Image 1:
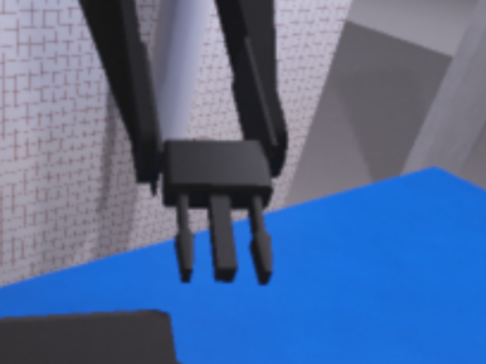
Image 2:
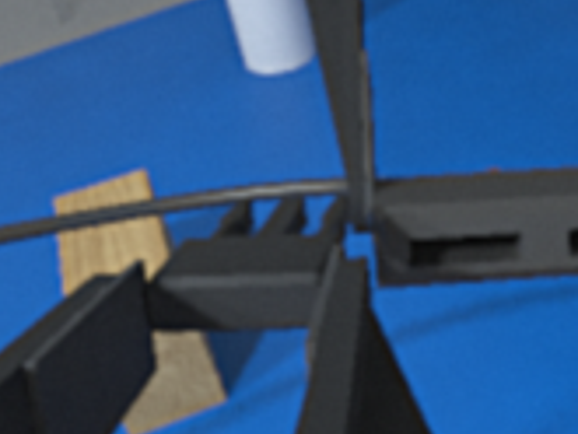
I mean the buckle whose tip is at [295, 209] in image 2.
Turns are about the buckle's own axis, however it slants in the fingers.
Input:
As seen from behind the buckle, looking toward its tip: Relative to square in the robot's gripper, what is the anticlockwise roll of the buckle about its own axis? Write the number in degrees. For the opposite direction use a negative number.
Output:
0
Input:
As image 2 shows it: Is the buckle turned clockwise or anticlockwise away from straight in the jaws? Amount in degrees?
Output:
0°
